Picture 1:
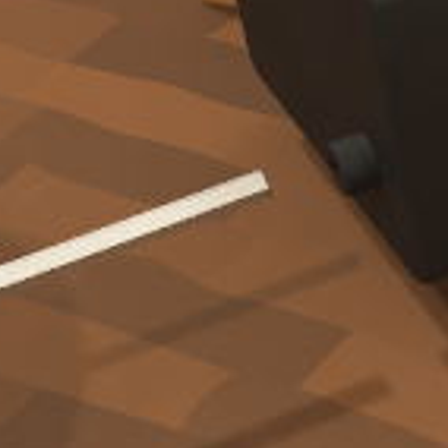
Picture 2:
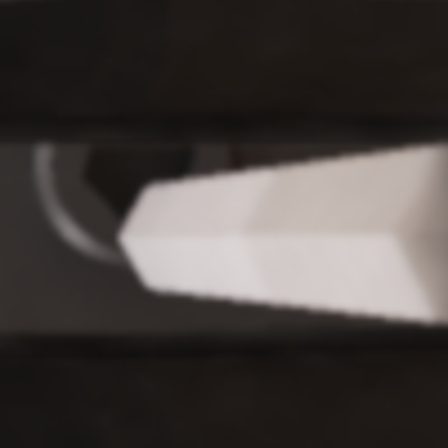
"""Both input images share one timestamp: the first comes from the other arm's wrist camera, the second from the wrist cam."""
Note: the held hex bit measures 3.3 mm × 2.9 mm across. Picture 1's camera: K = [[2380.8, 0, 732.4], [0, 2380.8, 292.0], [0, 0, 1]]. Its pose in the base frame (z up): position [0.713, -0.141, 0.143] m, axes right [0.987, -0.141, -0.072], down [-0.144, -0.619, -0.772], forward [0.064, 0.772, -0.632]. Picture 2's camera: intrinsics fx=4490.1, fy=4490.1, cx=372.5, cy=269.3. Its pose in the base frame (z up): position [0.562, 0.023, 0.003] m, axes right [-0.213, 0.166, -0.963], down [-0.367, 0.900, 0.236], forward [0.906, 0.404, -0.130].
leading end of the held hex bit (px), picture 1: (266, 183)
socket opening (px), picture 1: (336, 171)
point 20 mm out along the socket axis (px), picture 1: (163, 235)
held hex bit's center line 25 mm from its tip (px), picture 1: (45, 265)
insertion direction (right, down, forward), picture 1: [0.87, -0.36, 0.34]
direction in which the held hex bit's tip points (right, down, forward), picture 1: [0.86, -0.36, 0.35]
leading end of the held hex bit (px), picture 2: (176, 236)
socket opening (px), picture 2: (140, 164)
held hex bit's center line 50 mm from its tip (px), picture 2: (427, 233)
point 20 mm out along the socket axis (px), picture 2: (205, 155)
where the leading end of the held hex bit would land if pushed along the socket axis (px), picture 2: (153, 235)
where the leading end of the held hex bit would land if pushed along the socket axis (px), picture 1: (328, 160)
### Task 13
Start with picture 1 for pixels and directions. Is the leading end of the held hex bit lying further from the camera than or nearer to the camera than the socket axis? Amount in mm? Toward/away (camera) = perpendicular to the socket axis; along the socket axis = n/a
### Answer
further, 1.7 mm
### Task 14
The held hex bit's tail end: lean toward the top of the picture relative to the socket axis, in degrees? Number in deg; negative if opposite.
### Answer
0
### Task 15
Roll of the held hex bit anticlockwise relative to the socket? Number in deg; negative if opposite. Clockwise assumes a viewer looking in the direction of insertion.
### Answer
-13
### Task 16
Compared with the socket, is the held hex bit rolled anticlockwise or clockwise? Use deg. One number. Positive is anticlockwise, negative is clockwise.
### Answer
-13
